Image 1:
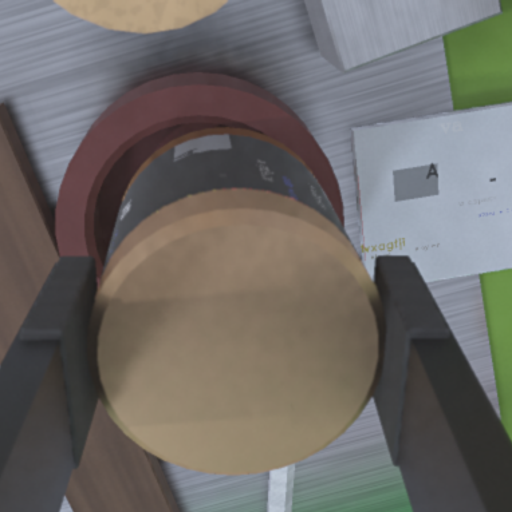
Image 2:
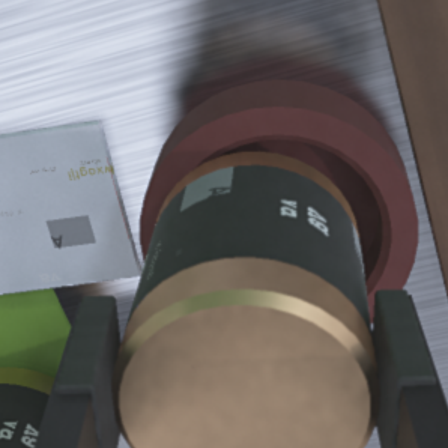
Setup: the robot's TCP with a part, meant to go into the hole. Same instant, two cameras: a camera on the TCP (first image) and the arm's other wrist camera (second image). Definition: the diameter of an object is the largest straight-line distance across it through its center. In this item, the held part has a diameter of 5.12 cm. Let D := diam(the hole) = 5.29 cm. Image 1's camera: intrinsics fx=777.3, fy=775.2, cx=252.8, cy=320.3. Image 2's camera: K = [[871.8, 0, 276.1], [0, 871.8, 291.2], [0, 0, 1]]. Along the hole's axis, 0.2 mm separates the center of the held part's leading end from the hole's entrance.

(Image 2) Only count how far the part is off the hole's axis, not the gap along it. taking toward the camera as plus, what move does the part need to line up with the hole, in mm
+0.8 mm
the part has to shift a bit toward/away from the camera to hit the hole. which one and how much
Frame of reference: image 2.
toward, 0.8 mm
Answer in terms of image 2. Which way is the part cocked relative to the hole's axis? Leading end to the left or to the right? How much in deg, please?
0°
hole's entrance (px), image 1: [202, 233]
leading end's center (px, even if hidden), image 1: [224, 230]
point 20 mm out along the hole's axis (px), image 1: [203, 262]
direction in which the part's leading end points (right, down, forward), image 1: [-0.07, -0.43, 0.90]
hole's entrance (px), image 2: [278, 241]
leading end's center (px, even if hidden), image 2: [256, 243]
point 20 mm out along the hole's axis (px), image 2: [277, 281]
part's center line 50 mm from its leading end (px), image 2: [248, 359]
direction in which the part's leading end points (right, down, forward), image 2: [0.01, -0.52, 0.85]
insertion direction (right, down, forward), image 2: [0.01, -0.52, 0.85]
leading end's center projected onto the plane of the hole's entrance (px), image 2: [256, 242]
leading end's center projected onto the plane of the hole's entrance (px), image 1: [224, 230]
